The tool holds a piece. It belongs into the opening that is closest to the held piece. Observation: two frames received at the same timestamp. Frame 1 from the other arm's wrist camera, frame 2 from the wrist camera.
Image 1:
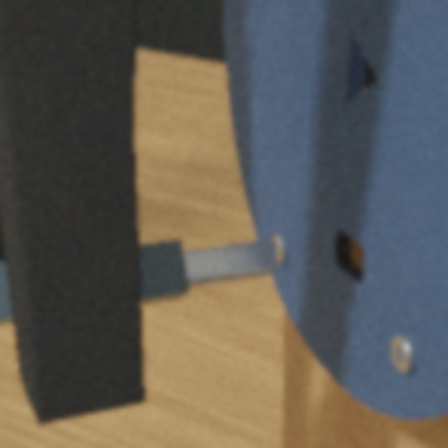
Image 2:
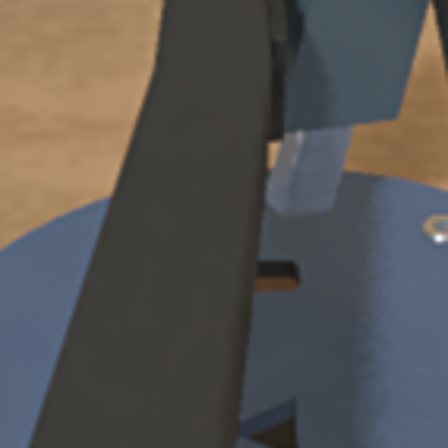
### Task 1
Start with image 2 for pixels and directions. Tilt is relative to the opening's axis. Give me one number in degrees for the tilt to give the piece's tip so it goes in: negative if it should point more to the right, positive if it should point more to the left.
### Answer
-10.9°
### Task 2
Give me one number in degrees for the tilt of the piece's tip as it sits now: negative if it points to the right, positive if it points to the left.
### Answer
+10.9°
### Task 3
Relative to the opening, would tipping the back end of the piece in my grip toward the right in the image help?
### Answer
No
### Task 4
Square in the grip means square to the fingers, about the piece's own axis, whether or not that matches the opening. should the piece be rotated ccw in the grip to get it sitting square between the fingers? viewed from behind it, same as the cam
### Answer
no
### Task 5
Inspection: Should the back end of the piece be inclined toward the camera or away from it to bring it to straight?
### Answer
The back end should be inclined 5.0° toward the camera.
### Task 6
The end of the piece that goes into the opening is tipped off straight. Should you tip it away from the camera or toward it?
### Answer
away
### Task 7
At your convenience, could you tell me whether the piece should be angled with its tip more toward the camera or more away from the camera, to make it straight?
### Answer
Away
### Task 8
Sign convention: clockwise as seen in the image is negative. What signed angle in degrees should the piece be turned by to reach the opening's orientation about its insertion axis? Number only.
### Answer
-27.8
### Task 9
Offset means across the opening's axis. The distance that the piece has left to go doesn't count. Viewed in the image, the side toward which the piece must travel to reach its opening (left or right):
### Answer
Left
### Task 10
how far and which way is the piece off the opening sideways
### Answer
3 mm right
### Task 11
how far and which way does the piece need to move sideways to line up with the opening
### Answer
3 mm left
